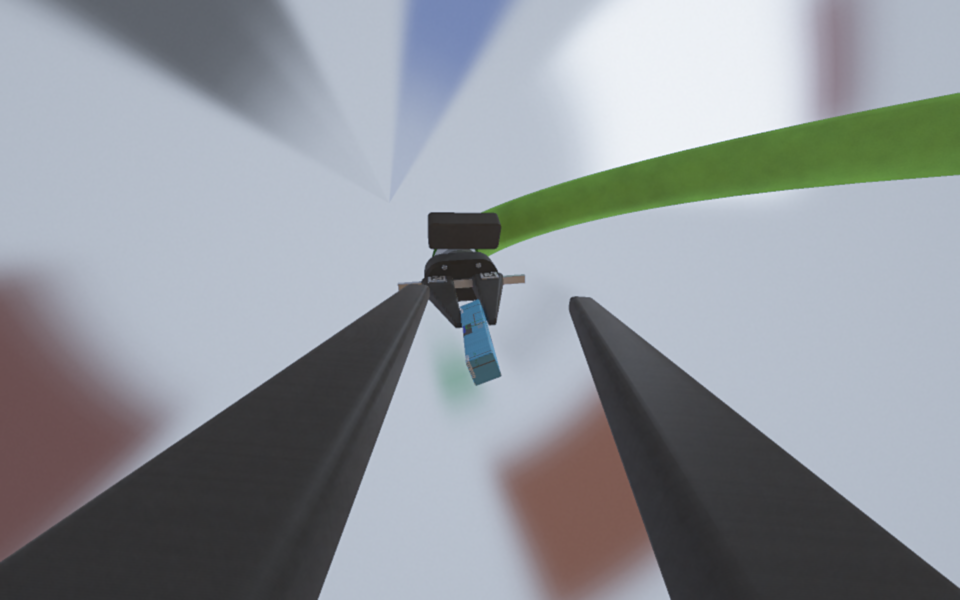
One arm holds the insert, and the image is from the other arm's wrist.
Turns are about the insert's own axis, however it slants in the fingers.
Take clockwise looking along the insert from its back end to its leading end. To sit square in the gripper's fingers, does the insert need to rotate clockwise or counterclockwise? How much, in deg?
18.2° counterclockwise

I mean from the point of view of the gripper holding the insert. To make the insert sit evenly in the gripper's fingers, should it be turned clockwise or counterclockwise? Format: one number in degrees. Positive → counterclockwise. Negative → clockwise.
+18.2

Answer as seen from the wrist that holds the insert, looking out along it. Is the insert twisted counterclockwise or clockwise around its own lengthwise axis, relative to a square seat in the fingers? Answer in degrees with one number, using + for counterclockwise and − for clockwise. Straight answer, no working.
-18.2
